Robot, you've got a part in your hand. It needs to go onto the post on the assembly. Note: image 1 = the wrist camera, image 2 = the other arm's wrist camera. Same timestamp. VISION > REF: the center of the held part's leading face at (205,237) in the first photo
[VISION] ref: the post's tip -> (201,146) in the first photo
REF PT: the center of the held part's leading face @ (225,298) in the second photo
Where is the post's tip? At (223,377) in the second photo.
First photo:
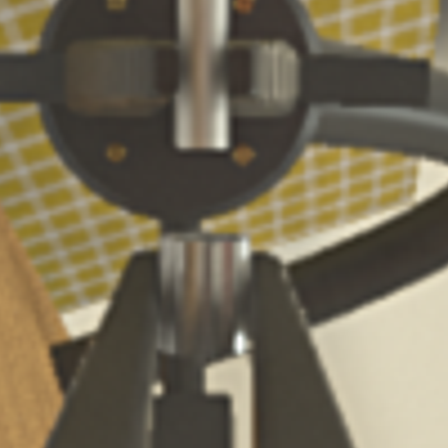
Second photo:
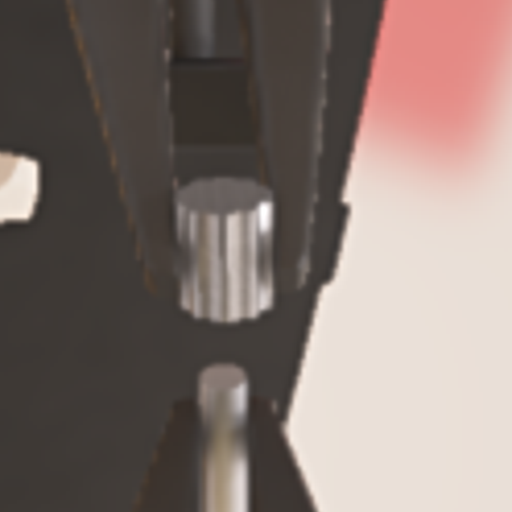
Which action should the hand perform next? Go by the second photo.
Move the part 0.6 mm left and 1.5 mm closer to the camera. Then push it straight on.
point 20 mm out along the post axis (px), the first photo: (199,278)
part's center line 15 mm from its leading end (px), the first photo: (203,334)
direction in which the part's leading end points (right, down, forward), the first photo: [0.00, -0.99, -0.17]
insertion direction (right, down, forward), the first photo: [0.00, -0.99, -0.17]
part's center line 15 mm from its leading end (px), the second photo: (223,207)
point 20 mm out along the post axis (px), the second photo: (220,264)
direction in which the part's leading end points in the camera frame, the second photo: [0.08, 0.78, 0.62]
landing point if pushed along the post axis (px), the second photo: (227,371)
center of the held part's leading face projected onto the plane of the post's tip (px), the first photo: (206,147)
